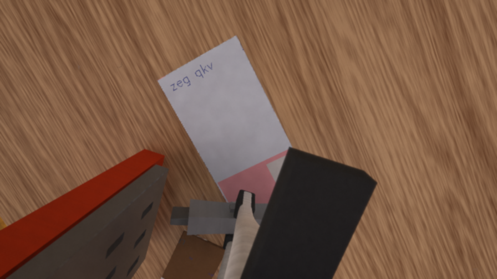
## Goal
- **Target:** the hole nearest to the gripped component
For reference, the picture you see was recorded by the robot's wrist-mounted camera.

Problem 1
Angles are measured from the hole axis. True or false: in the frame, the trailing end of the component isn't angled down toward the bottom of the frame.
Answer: True
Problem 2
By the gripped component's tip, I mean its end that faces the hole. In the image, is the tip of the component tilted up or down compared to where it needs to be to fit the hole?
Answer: down
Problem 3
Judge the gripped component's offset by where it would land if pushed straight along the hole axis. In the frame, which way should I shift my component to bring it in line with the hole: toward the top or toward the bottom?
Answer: bottom
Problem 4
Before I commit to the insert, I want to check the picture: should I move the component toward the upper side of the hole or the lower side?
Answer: Move it toward the lower side in the picture.
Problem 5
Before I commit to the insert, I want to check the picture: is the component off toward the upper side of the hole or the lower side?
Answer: It's off toward the upper side in the picture.
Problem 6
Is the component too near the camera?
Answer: No
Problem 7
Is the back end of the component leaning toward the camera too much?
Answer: No
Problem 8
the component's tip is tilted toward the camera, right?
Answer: yes
